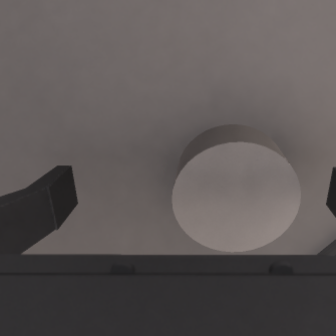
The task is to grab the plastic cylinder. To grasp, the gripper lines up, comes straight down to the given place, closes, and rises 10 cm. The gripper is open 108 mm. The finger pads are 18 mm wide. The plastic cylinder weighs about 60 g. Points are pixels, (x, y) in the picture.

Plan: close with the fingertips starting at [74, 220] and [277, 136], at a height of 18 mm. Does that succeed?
No.
